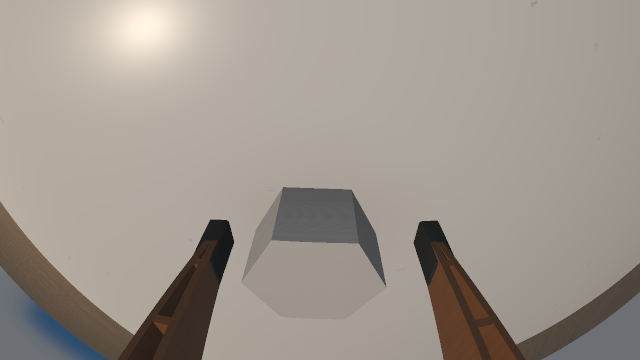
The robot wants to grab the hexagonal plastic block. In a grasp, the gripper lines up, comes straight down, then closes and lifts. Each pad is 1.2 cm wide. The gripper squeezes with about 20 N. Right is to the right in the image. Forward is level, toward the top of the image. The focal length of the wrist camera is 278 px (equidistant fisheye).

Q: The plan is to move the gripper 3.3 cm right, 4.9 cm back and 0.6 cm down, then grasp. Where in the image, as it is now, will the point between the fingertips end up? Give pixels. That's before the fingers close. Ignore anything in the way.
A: (379, 287)

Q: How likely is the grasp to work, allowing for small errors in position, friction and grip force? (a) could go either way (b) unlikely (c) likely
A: b

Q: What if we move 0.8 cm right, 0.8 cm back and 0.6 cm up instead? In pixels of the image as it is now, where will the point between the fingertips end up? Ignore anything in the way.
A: (340, 256)

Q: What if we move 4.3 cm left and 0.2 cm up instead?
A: (228, 233)
